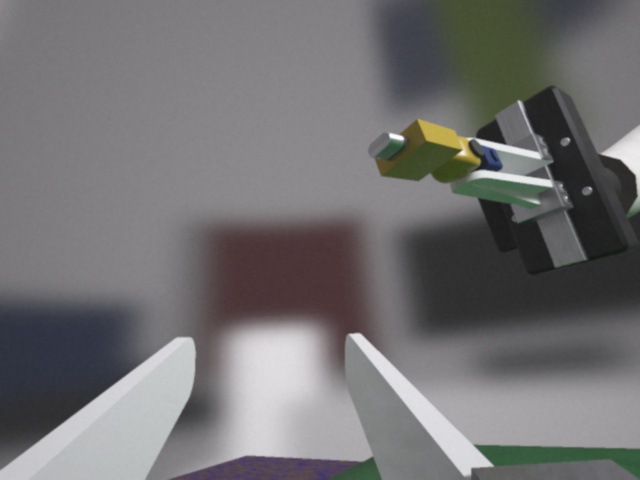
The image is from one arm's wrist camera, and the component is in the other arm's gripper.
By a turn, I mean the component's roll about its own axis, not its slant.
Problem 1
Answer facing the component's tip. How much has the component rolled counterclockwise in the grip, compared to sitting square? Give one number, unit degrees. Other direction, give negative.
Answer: 5
